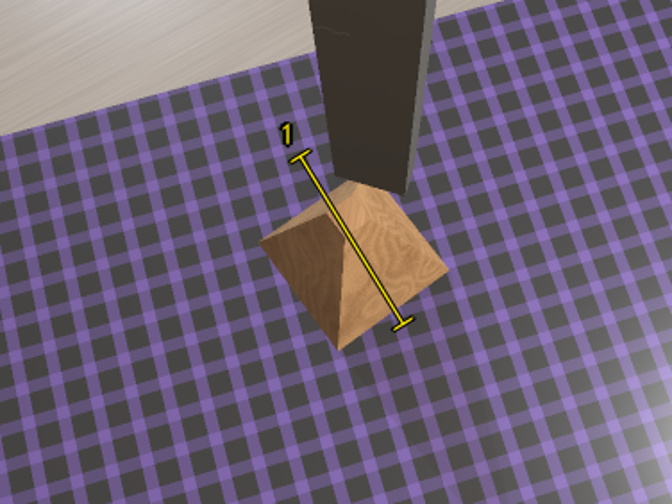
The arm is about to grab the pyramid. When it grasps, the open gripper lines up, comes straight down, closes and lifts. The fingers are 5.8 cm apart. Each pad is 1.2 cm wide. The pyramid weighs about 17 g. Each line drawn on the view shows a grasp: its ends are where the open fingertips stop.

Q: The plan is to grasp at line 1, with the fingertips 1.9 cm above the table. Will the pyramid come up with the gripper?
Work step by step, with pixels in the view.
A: Open fingertips: (300, 156) and (403, 323)
Way in: clear.
The fingers overlap it by 1.8 cm from their tips.
Width at the pads: 2.5 cm
Once gripped, the pads press on it about 25° from head-on.
Weight: about 17 g
Center of mass: (352, 245), 0.0 cm horizontally from the middle of where it's gripped
The pads can hold that.
Answer: Yes.
